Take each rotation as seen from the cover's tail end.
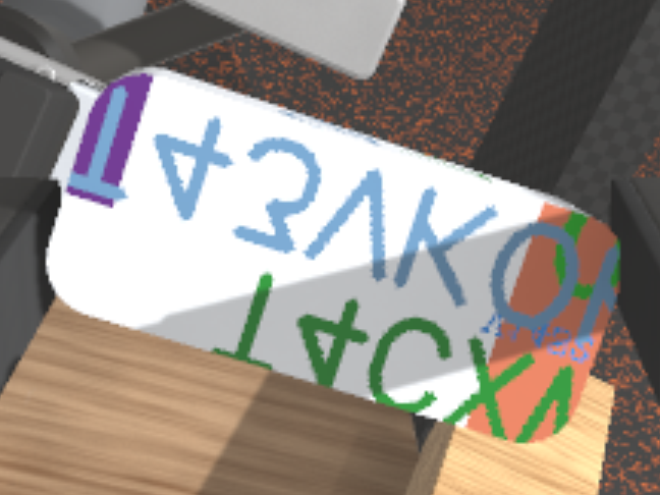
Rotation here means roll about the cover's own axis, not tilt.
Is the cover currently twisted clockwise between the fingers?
Yes
